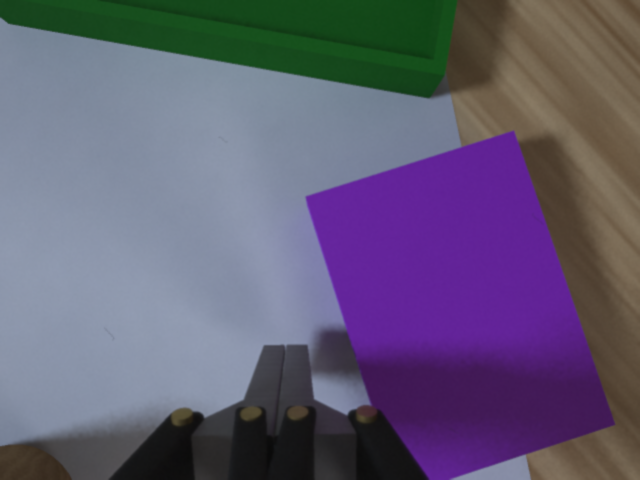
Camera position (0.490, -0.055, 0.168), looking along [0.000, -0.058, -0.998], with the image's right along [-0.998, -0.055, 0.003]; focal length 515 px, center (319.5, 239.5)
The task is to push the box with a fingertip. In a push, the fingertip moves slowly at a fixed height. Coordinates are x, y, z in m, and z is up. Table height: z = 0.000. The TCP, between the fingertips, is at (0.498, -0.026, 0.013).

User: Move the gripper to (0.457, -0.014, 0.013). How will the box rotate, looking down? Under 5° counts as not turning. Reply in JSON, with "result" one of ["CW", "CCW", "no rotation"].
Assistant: {"result": "CCW"}
